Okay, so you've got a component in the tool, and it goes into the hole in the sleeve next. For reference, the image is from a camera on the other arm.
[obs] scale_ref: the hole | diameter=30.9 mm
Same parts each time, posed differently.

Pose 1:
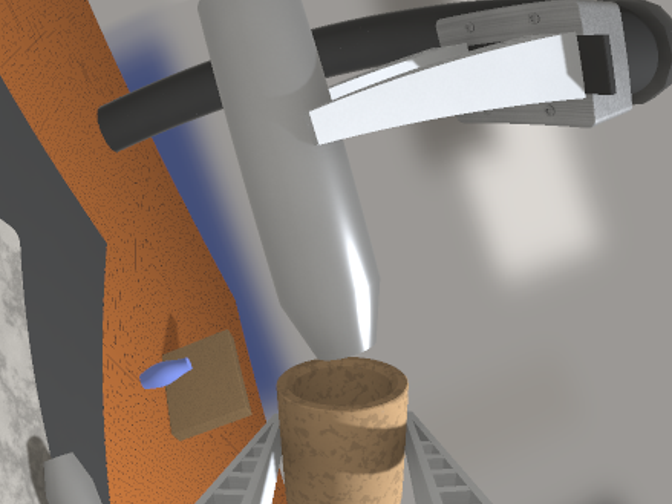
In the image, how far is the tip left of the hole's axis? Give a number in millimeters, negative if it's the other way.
-1.3
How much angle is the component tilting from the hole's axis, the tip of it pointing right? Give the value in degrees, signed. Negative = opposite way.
14
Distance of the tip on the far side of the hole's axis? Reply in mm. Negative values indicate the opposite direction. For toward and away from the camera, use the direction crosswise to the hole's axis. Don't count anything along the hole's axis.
1.9
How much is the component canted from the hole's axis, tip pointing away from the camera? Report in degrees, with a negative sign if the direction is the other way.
-4
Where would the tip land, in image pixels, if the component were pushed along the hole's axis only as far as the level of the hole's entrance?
(346, 377)
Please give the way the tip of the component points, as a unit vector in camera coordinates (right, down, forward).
[0.26, 0.92, 0.28]

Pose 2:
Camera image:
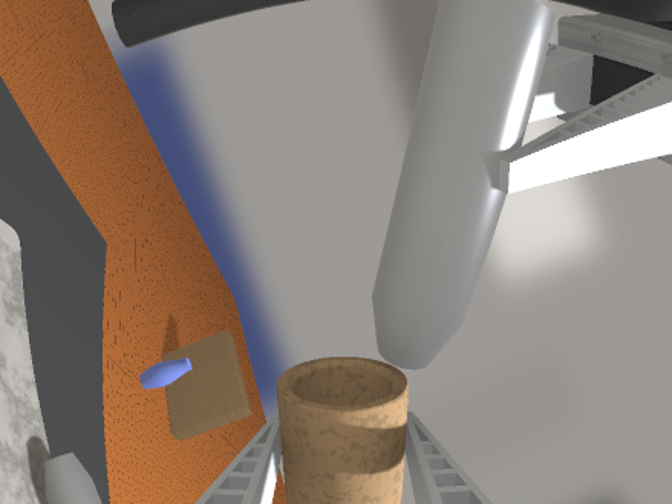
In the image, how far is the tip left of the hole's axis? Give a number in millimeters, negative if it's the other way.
-20.0
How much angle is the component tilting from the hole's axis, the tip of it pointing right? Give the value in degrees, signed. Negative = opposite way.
-12
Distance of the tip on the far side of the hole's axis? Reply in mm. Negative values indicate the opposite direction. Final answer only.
16.8
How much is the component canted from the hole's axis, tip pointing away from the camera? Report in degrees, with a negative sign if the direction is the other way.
13
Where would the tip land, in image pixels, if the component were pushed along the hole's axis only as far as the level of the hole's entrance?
(404, 360)
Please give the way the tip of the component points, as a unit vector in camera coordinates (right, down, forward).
[-0.18, 0.81, 0.56]
